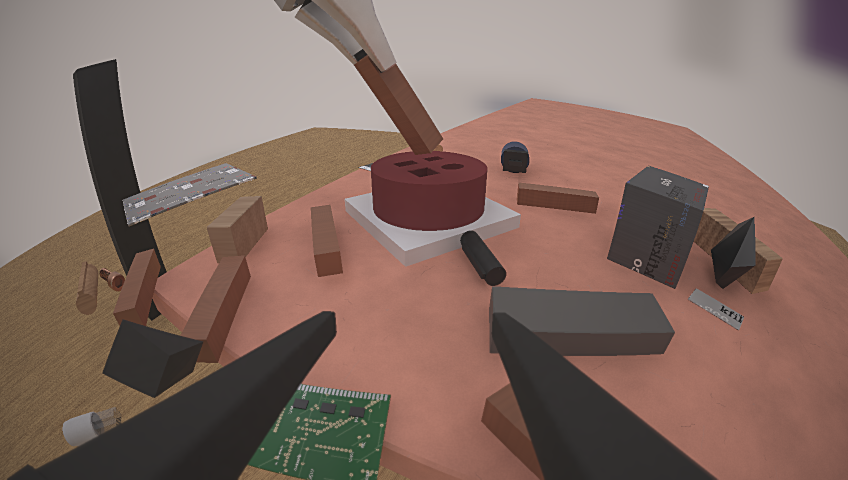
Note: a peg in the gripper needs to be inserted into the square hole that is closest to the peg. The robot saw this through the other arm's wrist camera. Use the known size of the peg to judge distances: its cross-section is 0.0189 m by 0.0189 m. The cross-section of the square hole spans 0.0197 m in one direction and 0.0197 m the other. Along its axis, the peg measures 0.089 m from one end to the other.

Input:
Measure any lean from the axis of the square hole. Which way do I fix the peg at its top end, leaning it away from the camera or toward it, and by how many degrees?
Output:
Away from the camera, 11°
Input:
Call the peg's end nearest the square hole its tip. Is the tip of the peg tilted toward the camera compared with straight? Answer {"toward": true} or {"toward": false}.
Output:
{"toward": false}
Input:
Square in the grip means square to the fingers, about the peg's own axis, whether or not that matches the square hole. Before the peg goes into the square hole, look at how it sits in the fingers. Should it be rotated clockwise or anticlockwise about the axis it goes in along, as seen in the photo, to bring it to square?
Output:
It should be rotated clockwise.
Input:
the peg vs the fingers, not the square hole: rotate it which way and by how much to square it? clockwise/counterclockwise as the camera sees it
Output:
clockwise, 15°
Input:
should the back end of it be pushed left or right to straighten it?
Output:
right
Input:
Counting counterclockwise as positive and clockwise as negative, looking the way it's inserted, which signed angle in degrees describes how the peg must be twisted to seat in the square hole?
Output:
-15°
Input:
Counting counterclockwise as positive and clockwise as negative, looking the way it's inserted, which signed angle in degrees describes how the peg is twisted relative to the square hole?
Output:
15°
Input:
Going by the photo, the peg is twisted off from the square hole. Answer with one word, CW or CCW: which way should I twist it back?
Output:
CW
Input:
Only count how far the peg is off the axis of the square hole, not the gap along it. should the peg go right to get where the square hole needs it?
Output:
no
